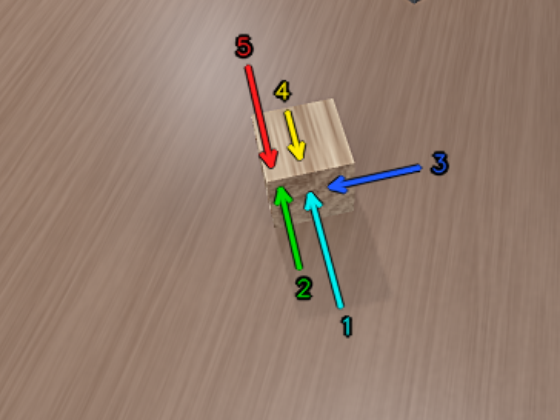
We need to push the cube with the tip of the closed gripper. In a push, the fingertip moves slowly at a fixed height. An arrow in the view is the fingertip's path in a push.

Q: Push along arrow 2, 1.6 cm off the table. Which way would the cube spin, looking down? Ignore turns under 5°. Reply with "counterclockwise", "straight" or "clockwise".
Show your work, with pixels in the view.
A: The push goes from (299, 267) to (280, 189).
In the view, it goes mostly up.
The center of mass is at (303, 163).
The push's line passes left of the center of mass.
Pushing up, left of the center of mass, turns it clockwise.
Answer: clockwise
